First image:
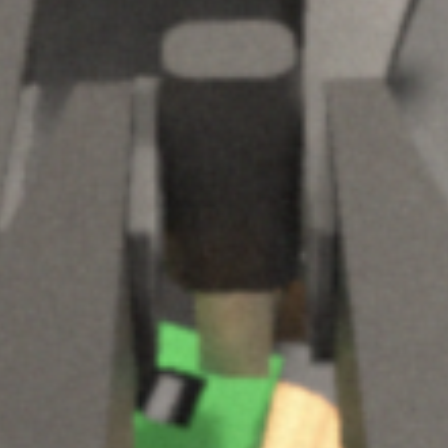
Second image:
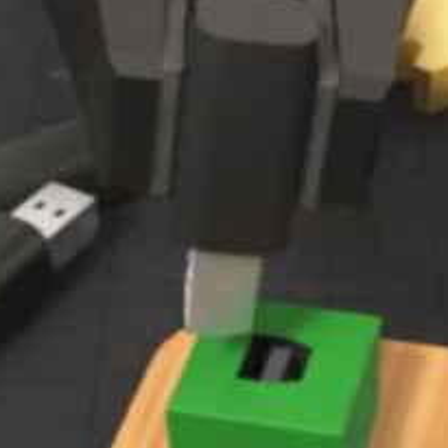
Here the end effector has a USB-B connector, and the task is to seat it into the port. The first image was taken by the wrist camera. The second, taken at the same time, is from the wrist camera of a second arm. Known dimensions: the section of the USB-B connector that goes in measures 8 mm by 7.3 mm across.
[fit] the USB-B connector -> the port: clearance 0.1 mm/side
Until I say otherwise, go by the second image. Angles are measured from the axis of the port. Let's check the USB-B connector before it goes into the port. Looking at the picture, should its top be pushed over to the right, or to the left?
Left
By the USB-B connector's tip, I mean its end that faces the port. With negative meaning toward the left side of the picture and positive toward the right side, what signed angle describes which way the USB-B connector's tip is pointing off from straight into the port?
-9°
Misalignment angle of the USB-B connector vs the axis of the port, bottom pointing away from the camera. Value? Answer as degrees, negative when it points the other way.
+1
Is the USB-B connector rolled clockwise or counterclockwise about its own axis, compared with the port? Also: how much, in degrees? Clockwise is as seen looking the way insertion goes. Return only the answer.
16° counterclockwise
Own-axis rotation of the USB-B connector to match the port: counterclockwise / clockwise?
clockwise
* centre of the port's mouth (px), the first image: (164,393)
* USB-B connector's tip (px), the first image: (234,353)
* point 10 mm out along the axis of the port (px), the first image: (176,321)
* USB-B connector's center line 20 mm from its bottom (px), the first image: (231,196)
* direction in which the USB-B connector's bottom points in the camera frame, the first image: [0.02, 0.82, 0.58]
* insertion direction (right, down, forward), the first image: [-0.13, 0.80, 0.58]
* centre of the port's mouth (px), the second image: (275,359)
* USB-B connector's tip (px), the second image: (217,314)
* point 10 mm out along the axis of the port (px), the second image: (273,290)
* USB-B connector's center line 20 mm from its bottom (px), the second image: (237,163)
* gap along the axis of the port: 6.7 mm
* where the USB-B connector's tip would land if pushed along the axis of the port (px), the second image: (220,360)
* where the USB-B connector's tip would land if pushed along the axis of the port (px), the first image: (225,401)
